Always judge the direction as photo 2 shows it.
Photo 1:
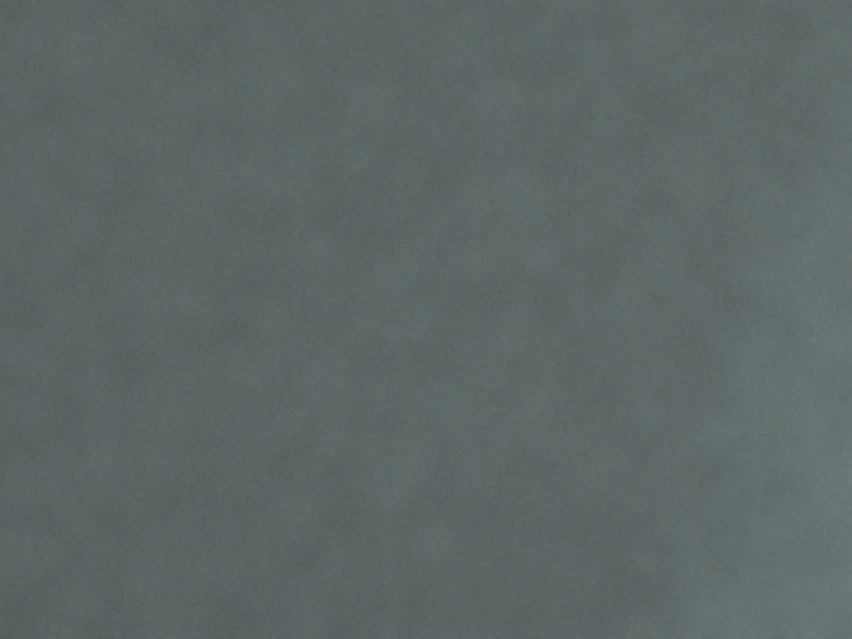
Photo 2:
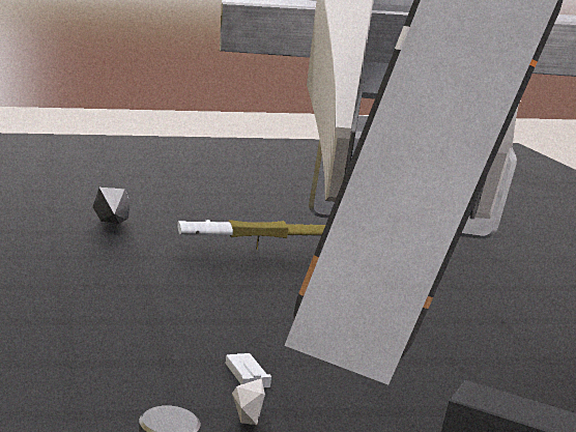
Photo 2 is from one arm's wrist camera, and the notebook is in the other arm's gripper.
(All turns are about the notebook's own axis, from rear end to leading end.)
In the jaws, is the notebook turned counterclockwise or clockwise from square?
clockwise
